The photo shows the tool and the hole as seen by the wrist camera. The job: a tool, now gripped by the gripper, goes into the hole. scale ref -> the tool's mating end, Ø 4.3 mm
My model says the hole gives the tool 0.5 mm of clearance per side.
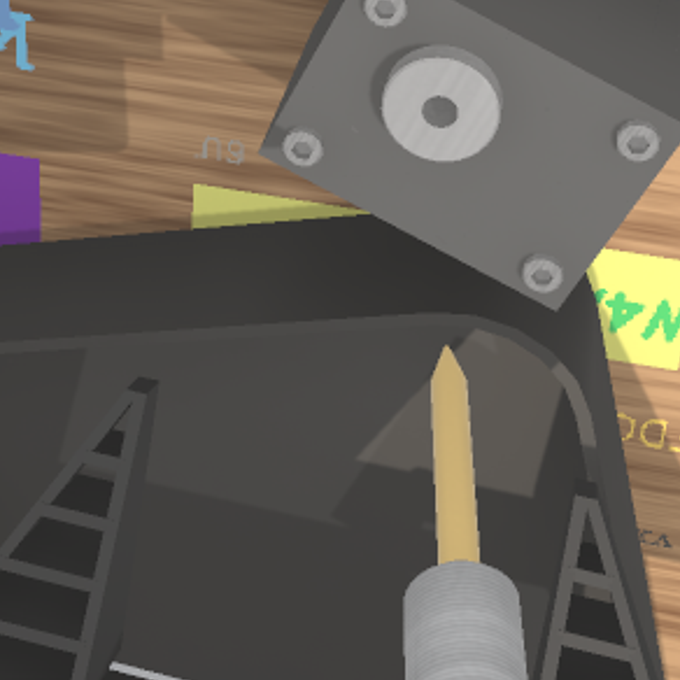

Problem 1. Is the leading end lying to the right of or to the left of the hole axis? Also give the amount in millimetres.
Right, 7.4 mm
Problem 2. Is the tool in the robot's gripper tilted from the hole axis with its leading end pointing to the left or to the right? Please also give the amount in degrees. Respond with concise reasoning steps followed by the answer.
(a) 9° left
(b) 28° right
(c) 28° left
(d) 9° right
Leading end at (446, 347)
30 mm back along its center line: (457, 536)
If it were straight, that would be at (412, 529)
The difference has a component of 45.7 px to the right
At about 9.71 px/mm, that's 45.7 / 9.71 = 4.7 mm
Its tail end leans asin(4.7 / 30) = 9° that way, so its leading end points to the left
So: a
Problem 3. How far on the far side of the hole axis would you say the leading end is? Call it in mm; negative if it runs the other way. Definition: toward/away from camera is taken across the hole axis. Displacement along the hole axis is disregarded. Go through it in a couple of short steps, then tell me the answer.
Leading end at (446, 347), hole at (439, 111)
Gap along the axis ≈ 42.1 mm
Pushed straight in, it lands at (480, 166)
Its miss has a component of 44.0 px further from the camera
Scale that way ≈ 5.92 px/mm
Offset = 44.0 / 5.92 = 7.4 mm
So: +7.4
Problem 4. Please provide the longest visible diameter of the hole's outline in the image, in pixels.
37 px
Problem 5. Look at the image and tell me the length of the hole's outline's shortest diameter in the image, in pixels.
31 px
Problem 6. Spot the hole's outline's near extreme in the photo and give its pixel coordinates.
(443, 96)
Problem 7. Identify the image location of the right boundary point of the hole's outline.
(457, 115)
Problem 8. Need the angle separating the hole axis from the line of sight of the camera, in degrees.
30°
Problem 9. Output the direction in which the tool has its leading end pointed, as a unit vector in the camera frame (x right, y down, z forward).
[0.02, -0.44, 0.90]
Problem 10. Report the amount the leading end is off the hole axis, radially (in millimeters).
10.5 mm
